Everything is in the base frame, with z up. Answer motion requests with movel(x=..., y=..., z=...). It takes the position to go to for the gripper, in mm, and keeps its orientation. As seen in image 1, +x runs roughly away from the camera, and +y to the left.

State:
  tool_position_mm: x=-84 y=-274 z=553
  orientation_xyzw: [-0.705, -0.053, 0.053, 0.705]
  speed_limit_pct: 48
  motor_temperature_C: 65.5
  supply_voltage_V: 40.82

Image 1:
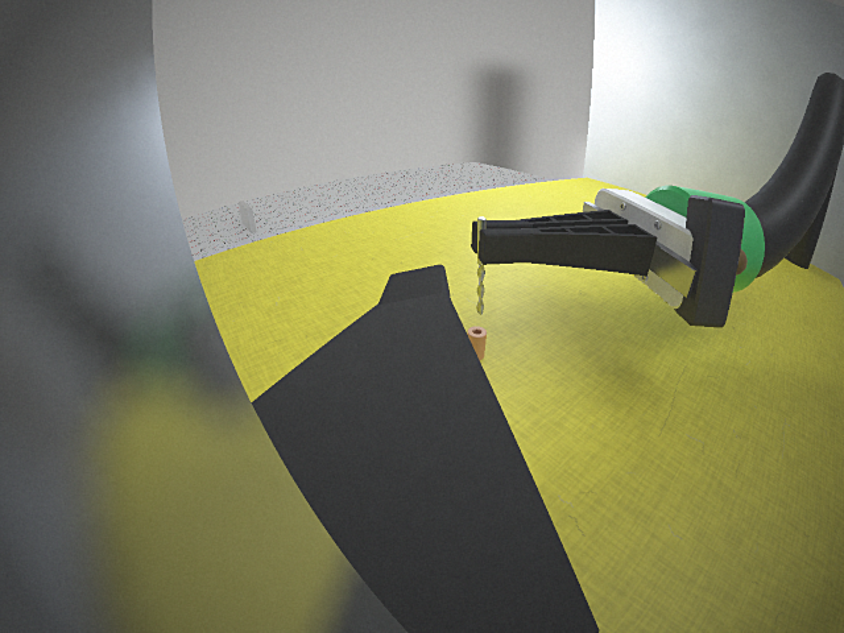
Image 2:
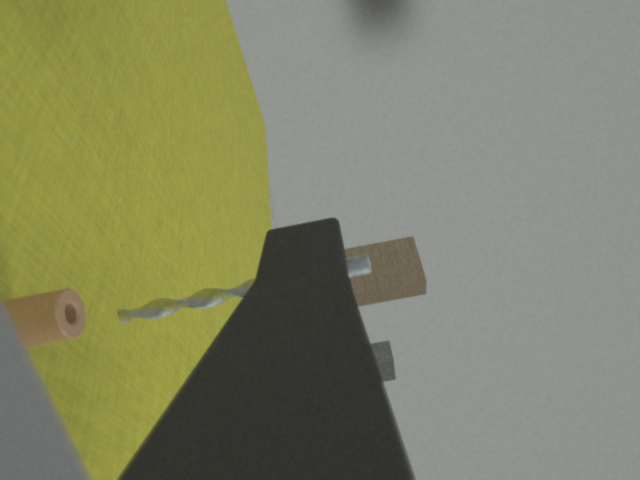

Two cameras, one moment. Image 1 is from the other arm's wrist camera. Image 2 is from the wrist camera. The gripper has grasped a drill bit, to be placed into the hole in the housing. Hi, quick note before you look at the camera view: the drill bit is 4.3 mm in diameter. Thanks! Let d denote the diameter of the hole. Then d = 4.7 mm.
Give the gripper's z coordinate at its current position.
553 mm
